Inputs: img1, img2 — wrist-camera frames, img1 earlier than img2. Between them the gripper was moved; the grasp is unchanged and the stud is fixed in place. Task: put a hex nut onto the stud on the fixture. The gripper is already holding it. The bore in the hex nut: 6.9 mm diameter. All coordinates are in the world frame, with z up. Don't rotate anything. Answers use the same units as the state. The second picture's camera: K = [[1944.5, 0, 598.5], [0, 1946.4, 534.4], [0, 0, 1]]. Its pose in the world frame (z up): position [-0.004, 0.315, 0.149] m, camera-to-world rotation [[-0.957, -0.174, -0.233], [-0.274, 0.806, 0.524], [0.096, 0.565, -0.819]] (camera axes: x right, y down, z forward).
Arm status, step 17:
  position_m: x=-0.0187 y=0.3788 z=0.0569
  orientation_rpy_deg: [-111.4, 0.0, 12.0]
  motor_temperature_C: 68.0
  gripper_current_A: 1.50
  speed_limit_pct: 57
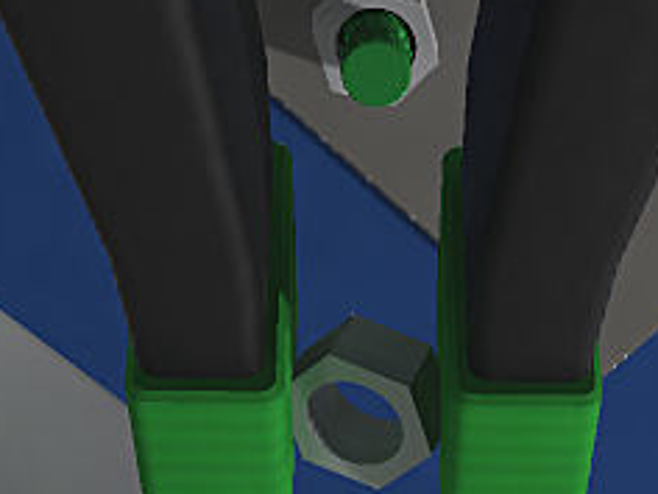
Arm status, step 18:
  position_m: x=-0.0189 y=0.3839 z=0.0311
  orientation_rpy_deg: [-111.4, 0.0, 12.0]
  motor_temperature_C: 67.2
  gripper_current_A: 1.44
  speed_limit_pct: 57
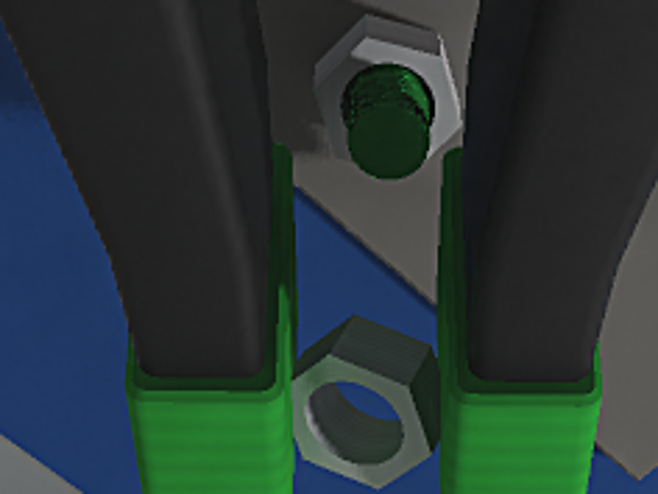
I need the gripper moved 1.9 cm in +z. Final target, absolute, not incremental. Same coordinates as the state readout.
x=-0.0189 y=0.3839 z=0.0501

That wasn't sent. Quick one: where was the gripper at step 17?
x=-0.0187 y=0.3788 z=0.0569

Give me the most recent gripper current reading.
1.44 A
